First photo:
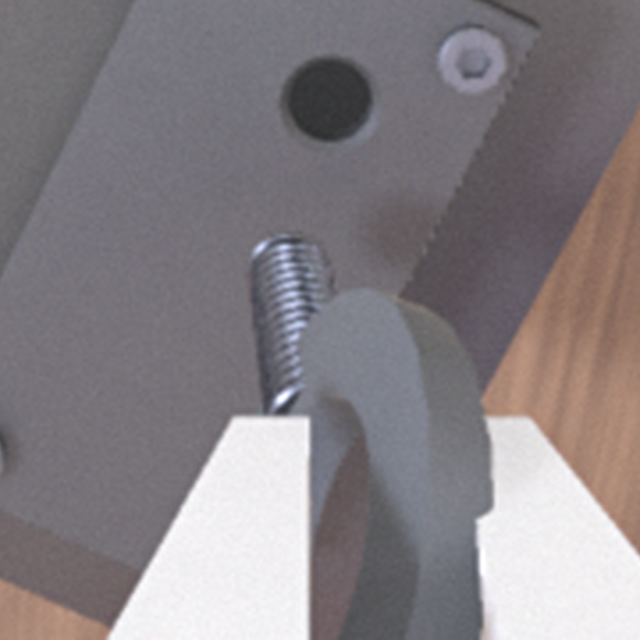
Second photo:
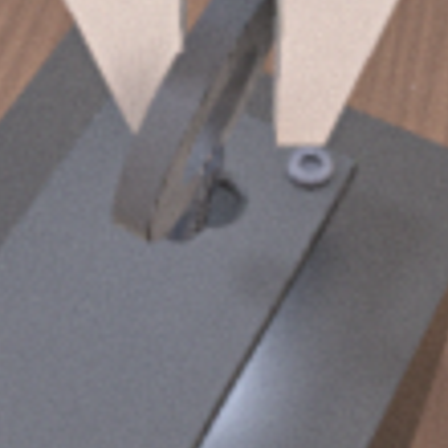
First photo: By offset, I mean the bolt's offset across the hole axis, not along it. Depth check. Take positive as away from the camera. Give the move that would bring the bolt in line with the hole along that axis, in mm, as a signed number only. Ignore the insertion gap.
-10.8
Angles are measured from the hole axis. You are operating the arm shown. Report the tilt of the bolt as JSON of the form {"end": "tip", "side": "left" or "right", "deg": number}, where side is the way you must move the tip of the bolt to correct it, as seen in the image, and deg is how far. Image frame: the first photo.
{"end": "tip", "side": "right", "deg": 5}
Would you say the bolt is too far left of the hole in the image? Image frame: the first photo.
Yes
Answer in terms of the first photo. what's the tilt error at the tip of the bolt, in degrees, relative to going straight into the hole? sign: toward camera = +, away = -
+9°
